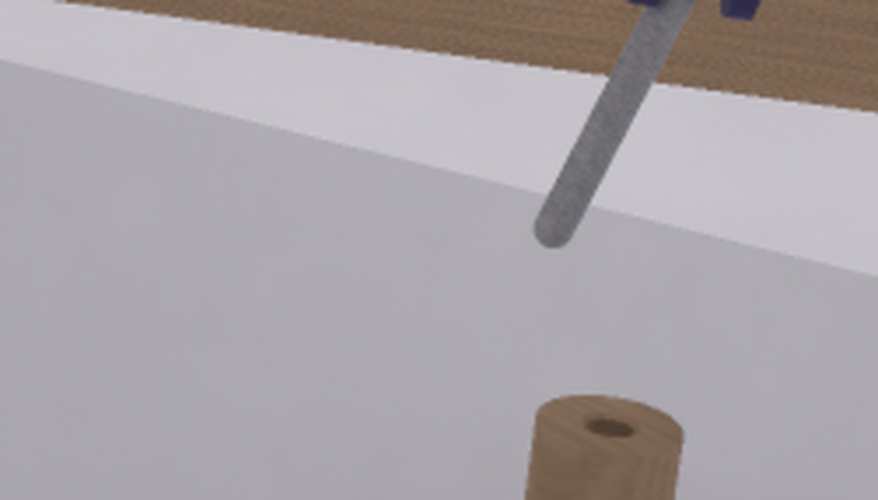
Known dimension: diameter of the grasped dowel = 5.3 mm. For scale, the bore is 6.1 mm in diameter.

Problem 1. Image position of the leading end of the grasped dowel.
[544, 246]
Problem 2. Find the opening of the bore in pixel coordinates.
[610, 424]
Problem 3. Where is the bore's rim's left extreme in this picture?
[584, 421]
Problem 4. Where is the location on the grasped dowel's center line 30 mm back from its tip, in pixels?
[652, 38]
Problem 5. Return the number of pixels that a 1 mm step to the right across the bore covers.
8.3
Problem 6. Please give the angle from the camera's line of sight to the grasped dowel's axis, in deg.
80°
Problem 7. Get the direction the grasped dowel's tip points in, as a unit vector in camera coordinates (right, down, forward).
[-0.46, 0.88, 0.16]
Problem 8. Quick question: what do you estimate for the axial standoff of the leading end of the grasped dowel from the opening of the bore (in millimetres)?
12.1 mm
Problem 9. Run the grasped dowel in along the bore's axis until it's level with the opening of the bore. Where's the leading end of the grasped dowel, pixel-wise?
[532, 333]
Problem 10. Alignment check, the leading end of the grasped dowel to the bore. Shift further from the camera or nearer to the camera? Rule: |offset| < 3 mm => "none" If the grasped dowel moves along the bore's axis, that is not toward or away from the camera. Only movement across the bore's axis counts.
nearer
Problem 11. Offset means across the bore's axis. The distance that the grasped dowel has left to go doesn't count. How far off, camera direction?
26.7 mm too far from the camera.
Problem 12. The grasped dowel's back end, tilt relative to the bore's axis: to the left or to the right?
right
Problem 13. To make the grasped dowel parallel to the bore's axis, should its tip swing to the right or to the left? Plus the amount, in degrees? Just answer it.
right, 19°
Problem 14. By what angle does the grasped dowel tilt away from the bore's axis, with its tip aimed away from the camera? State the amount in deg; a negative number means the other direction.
-9
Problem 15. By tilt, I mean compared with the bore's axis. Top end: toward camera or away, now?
away
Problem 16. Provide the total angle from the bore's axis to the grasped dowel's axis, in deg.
21°
